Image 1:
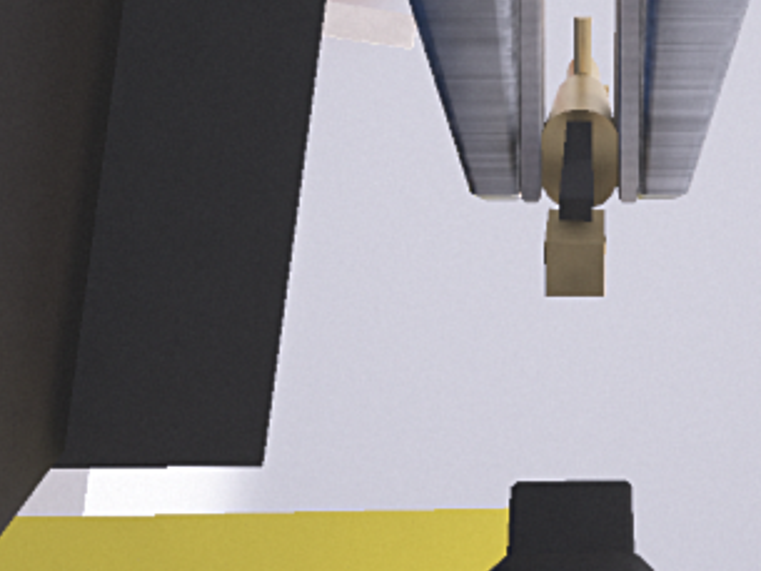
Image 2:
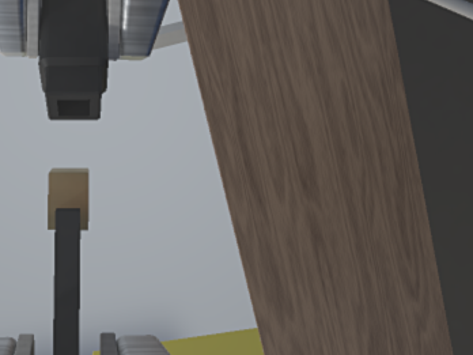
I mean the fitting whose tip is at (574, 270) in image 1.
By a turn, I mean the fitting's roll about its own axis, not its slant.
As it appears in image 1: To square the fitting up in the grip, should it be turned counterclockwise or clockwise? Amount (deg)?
Counterclockwise, 0.3°
